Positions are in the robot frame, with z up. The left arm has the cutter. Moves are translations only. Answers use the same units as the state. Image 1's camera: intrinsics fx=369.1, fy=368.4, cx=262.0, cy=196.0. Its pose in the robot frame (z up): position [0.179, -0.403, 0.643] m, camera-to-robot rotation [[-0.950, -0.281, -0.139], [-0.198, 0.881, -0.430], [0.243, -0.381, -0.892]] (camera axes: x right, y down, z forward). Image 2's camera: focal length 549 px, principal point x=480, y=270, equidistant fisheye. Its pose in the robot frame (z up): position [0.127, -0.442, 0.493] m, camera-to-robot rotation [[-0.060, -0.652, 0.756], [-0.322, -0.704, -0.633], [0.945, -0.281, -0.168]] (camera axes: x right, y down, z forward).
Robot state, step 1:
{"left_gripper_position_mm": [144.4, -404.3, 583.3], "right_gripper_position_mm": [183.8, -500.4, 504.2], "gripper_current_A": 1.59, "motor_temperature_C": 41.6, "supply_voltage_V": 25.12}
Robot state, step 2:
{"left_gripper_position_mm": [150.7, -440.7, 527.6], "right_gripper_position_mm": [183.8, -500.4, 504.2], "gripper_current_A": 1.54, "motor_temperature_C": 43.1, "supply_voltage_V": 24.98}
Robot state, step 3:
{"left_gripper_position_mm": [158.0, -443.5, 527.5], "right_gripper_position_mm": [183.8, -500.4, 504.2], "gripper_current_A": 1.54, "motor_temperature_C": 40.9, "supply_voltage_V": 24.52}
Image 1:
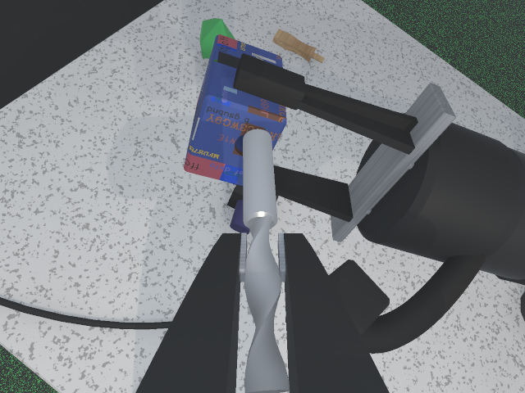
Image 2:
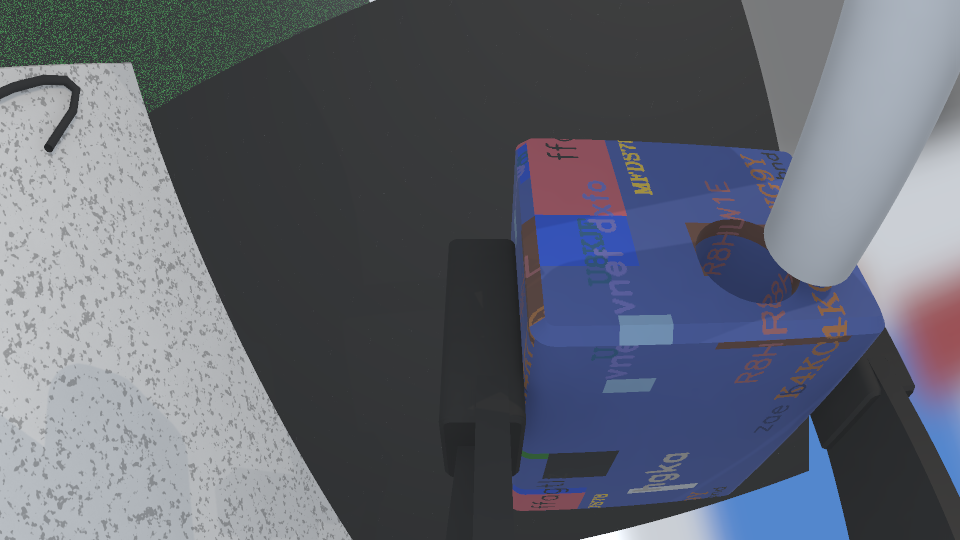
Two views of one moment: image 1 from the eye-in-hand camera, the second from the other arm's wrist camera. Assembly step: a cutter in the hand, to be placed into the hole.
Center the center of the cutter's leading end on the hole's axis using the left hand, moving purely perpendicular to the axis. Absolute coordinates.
[159.2, -441.3, 521.3]

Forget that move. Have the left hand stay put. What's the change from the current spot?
[0.0, 0.0, 0.0]

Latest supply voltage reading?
24.52 V
